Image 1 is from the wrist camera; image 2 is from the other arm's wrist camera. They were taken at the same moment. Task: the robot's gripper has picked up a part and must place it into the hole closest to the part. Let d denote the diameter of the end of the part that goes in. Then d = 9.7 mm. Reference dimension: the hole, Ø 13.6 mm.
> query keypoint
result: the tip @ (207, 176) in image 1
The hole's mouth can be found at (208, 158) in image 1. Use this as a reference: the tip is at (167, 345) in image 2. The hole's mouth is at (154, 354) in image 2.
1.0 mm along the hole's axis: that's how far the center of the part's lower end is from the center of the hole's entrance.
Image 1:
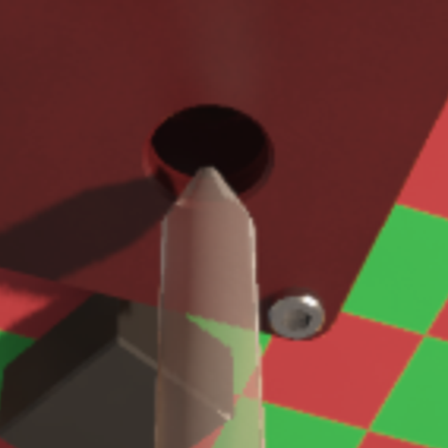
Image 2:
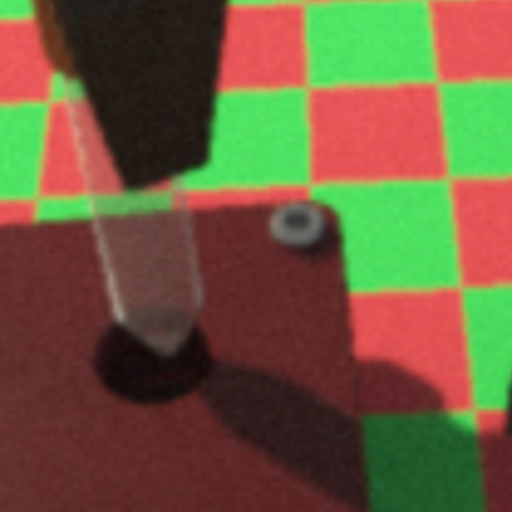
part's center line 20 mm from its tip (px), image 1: (208, 308)
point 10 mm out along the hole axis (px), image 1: (208, 219)
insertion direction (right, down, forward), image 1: [0.00, -0.45, 0.89]
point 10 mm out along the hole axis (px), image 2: (143, 303)
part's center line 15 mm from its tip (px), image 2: (151, 266)
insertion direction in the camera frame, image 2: [-0.01, 0.58, 0.82]
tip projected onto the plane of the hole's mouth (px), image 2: (168, 350)
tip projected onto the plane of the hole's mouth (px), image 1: (207, 170)
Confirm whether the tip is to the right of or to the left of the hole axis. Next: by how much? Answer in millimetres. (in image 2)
1.7 mm right
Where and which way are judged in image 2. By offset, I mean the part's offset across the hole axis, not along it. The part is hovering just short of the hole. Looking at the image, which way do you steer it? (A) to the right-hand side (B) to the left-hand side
B
